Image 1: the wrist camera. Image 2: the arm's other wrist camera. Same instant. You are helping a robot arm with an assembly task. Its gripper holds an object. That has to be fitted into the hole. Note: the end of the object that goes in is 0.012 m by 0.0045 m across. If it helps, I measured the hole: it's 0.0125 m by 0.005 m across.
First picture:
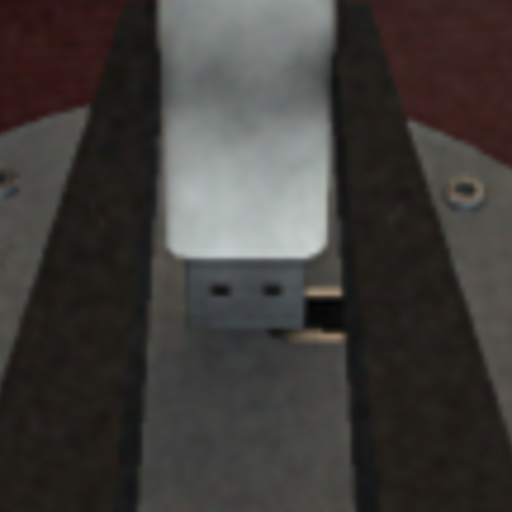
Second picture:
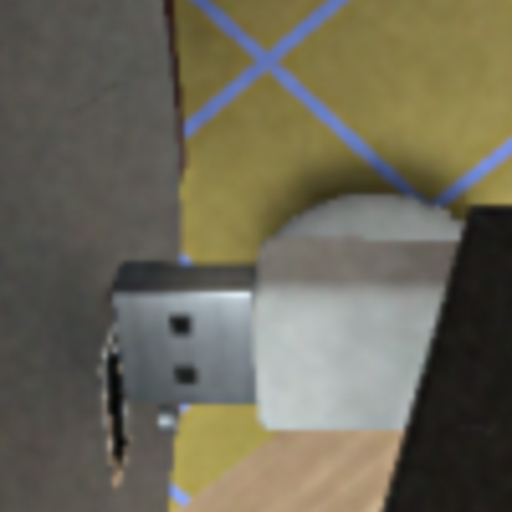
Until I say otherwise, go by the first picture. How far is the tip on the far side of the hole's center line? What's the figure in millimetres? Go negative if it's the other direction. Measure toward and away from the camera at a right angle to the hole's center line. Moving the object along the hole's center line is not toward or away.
-2.0
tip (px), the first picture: x=245, y=314
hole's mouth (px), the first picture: x=336, y=314
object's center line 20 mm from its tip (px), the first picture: x=246, y=166
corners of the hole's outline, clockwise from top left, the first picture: x=277, y=295, x=395, y=298, x=398, y=334, x=276, y=331
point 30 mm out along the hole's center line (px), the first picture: x=345, y=89
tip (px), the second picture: x=121, y=332
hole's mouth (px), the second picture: x=115, y=406
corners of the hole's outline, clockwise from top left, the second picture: x=114, y=332, x=126, y=444, x=115, y=480, x=102, y=366
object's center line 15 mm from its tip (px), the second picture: x=295, y=334
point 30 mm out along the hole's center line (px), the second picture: x=450, y=408
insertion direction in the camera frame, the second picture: [-1.00, -0.01, 0.00]
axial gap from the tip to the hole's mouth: 1.8 mm
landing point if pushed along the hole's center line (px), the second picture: x=100, y=332
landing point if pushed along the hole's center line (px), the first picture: x=245, y=326
